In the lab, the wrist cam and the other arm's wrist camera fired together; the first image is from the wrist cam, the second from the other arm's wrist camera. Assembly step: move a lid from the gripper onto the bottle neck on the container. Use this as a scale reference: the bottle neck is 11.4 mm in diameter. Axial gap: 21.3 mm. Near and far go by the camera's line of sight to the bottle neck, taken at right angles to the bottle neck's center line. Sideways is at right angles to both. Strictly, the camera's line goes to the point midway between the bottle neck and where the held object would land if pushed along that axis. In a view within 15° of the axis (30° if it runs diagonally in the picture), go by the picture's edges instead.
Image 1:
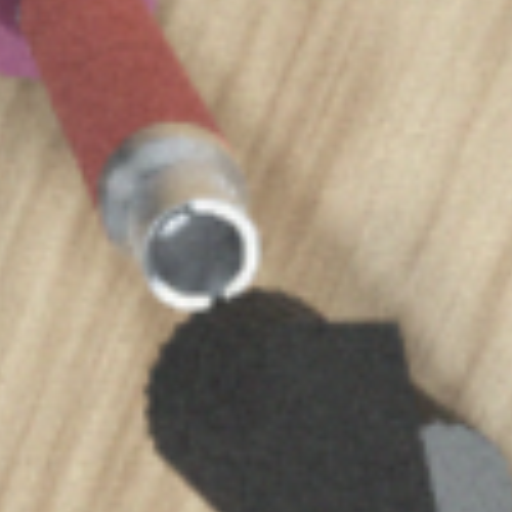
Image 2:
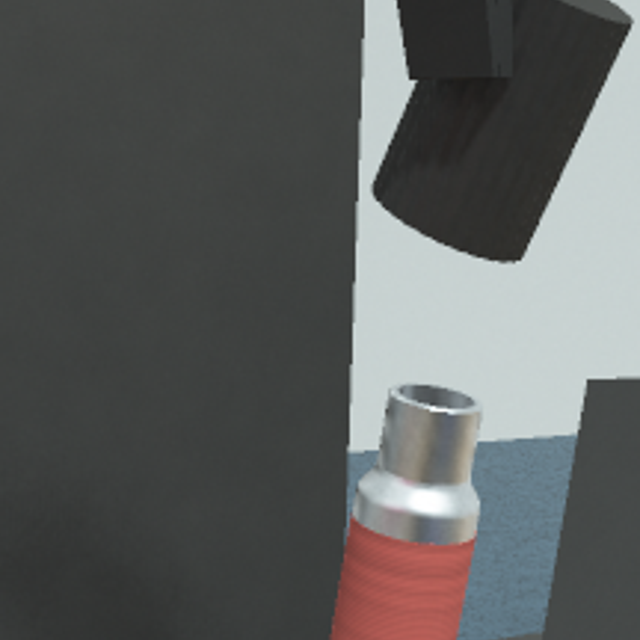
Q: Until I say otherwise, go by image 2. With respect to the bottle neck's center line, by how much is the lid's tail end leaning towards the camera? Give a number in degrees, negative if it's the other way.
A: 7
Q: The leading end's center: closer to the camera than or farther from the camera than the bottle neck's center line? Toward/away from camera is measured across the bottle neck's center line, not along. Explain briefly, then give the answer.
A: Image 2: leading end at [447, 221], bottle neck at [436, 396]
Image 1: leading end at [240, 387], bottle neck at [201, 255]
Let g be the gap along the axis, d the offset away from image 2's camera, and s the offset to the right in image 2
s ≈ -2.3 mm
In image 2 it looks 20.0 mm out along the axis: 0.97 g + 0.25 d = 20.0
In image 1 it looks 11.8 mm out along the axis: 0.44 g - 0.9 d - 0.08 s = 11.8
Solving: g = 21.3 mm, d = -2.5 mm
Answer: closer
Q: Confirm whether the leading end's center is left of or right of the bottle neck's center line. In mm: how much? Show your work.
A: Leading end at [447, 221], bottle neck at [436, 396]
Gap along the axis ≈ 21.3 mm
Pushed straight on, it lands at [416, 398]
Its miss has a component of 19.3 px left
Scale that way ≈ 8.46 px/mm
Offset = 19.3 / 8.46 = 2.3 mm
Answer: left, 2.3 mm
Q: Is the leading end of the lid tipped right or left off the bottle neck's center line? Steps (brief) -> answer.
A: Leading end at [447, 221]
20 mm back along its center line: [519, 62]
If it were straight, that would be at [478, 45]
The difference has a component of 42.9 px right
At about 9.03 px/mm, that's 42.9 / 9.03 = 4.8 mm
Its tail end leans asin(4.8 / 20) = 14° that way, so its leading end points left
Answer: left
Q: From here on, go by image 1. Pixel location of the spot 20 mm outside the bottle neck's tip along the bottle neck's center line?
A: [245, 345]
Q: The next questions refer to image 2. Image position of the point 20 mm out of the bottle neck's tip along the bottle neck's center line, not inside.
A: [466, 232]
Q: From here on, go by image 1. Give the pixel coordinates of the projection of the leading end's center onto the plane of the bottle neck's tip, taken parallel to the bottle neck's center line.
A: [193, 288]
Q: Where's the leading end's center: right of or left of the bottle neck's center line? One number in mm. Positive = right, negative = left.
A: -2.0
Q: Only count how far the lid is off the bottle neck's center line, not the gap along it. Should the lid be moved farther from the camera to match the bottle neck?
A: No
